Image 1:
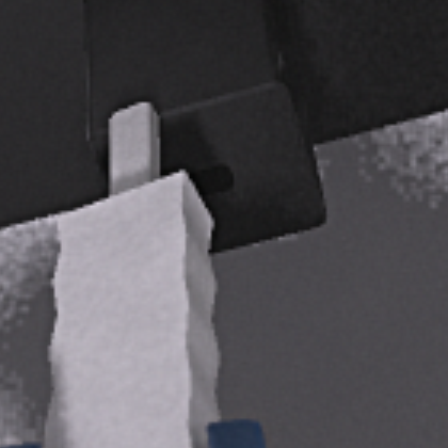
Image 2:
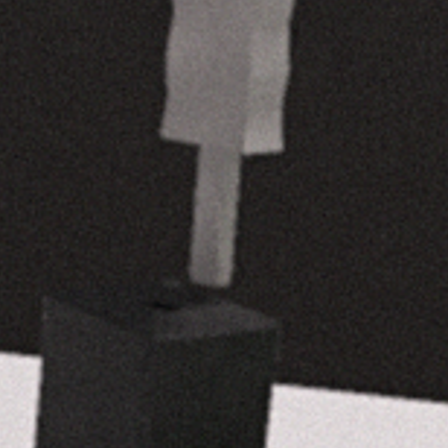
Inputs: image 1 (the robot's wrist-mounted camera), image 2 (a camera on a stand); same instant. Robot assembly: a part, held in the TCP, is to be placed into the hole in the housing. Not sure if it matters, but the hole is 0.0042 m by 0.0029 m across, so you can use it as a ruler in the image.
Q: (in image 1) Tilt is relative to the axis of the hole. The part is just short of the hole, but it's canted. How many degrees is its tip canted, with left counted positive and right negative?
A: -2°
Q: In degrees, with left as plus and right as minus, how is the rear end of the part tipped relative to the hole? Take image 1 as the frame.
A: +2°
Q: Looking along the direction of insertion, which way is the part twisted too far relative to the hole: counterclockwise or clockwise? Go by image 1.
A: counterclockwise
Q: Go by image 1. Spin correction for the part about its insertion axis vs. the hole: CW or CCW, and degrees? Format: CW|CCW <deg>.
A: CW 8
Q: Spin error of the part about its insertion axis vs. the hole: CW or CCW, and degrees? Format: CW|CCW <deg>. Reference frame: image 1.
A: CCW 8
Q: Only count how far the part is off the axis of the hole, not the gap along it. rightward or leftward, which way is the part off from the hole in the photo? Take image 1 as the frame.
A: leftward
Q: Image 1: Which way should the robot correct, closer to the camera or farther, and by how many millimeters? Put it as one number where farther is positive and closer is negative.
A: +8.4 mm
